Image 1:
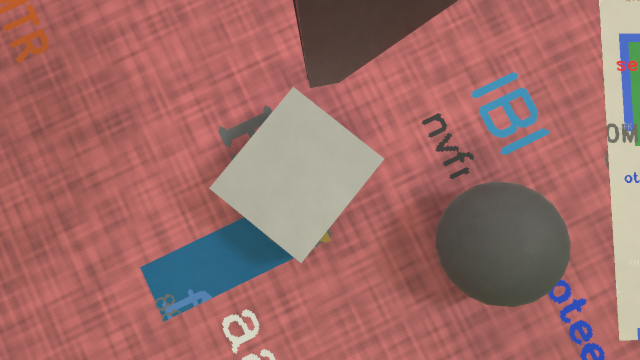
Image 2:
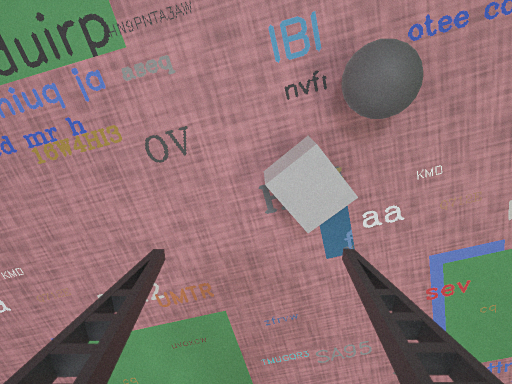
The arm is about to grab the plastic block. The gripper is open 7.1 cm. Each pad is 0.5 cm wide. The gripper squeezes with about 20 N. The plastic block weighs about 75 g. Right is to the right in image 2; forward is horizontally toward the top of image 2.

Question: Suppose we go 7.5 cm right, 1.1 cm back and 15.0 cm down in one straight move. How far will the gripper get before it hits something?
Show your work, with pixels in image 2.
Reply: Path of the gripper's tip: [253, 254] to [337, 172]
Height above the table: 13.4 cm to -1.6 cm
After 11.2 cm, a finger hits the plastic block at [267, 184].
Answer: About 11.2 cm
